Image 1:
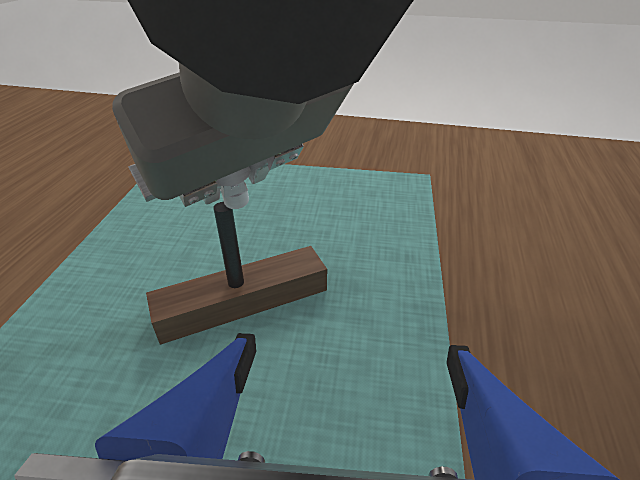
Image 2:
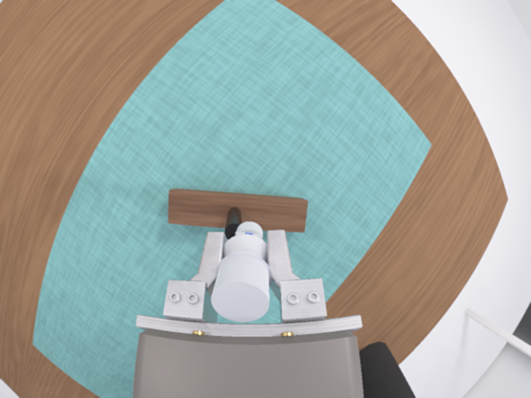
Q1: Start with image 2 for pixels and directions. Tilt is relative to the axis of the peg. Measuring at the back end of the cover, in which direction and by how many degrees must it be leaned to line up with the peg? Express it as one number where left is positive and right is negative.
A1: -8°
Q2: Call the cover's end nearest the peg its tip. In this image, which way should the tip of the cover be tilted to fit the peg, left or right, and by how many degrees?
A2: Left, 8 degrees
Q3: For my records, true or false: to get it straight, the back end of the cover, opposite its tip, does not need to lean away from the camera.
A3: True
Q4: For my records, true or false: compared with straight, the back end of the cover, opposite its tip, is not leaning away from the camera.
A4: False
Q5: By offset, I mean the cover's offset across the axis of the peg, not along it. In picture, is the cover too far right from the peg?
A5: Yes
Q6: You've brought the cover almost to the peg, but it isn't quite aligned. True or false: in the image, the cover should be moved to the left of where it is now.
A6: True
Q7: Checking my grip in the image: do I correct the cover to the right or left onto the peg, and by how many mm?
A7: Left, 9 mm
